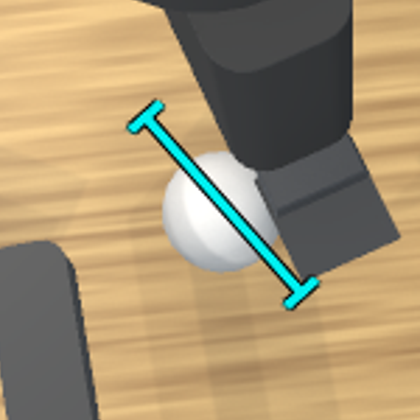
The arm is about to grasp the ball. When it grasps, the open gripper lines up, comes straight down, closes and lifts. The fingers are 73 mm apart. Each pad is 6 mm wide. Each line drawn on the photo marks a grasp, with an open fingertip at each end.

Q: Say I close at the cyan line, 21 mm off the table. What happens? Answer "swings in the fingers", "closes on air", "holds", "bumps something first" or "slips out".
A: holds
